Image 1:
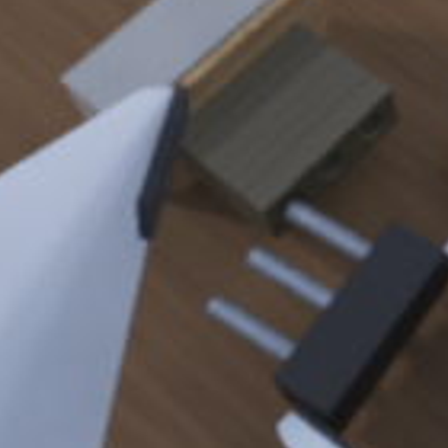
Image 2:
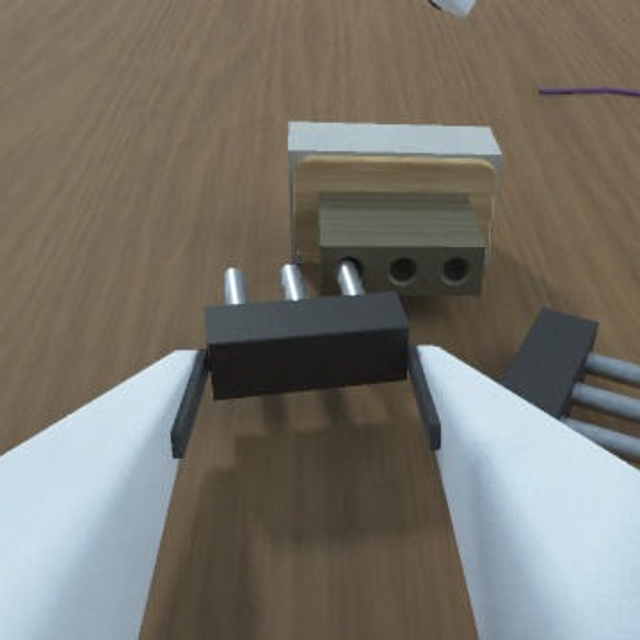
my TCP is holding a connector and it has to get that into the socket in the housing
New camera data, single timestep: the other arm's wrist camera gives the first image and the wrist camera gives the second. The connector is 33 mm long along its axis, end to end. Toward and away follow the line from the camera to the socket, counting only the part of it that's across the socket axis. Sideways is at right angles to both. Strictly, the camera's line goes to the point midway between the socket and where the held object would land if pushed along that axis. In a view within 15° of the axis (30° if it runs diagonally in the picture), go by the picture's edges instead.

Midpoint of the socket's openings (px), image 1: [333, 164]
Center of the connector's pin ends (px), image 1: [254, 256]
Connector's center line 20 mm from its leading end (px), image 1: [336, 307]
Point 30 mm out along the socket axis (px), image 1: [444, 249]
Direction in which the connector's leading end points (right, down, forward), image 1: [-0.84, -0.45, 0.31]
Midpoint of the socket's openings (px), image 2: [403, 271]
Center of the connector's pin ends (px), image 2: [290, 274]
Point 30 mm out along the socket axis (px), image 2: [417, 348]
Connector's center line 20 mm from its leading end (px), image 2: [302, 324]
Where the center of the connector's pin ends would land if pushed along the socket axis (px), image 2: [290, 267]
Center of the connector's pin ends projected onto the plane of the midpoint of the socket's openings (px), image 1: [243, 247]
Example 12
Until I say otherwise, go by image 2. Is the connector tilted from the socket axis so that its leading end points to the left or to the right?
Left
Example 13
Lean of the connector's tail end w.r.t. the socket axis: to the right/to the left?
Right
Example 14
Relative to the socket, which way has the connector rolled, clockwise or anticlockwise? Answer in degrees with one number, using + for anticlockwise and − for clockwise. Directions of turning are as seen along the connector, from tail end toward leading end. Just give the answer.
1
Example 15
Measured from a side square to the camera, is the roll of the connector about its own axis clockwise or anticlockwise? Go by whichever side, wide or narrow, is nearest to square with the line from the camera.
Clockwise
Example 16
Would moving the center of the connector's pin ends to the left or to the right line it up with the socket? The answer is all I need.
Right
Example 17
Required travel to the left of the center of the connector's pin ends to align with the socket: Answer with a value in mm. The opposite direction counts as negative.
-25
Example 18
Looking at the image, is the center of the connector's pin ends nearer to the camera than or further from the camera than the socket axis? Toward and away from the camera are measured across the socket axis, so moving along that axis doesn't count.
Nearer
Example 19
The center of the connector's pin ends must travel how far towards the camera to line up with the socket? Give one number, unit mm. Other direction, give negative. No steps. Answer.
-3
